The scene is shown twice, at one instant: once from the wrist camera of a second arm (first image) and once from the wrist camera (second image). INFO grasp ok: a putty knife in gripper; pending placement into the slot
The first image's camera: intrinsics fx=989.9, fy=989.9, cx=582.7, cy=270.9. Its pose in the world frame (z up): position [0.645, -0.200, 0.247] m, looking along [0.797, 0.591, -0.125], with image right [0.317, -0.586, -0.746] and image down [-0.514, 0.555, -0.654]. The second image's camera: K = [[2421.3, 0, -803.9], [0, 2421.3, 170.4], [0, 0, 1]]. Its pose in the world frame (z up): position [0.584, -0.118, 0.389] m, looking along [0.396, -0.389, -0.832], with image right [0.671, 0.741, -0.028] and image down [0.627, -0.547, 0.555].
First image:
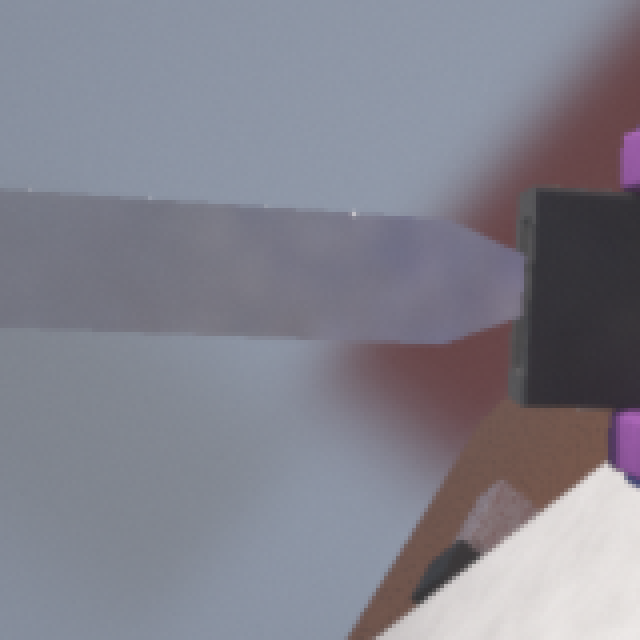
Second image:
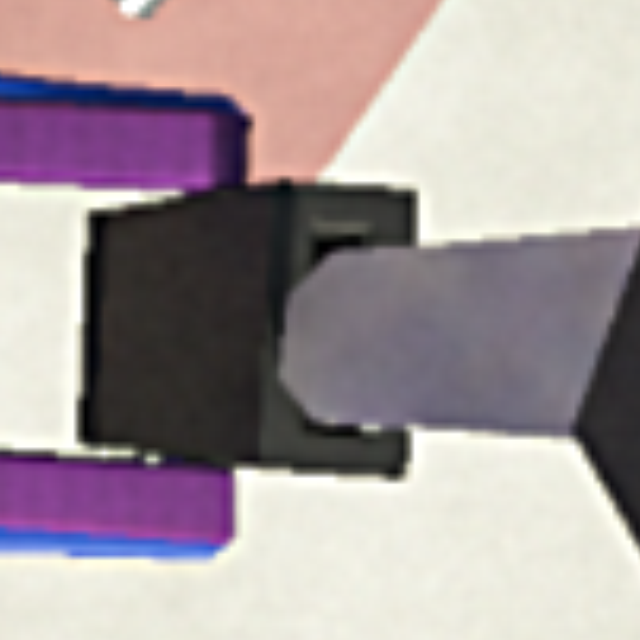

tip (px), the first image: [522, 285]
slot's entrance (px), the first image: [521, 295]
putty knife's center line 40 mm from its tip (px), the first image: [102, 263]
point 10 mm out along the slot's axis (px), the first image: [427, 290]
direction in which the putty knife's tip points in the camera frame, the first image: [0.97, 0.06, 0.23]
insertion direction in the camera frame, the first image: [0.97, 0.06, 0.23]
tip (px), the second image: [287, 338]
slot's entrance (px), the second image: [339, 328]
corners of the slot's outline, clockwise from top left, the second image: [319, 230], [366, 233], [360, 427], [312, 424]
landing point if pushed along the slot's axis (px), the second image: [283, 338]
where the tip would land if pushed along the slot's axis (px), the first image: [529, 286]
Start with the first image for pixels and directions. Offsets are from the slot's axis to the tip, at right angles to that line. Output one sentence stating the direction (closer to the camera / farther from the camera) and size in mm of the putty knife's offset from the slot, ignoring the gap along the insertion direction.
The putty knife is 4.3 mm closer to the camera.
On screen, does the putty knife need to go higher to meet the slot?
No
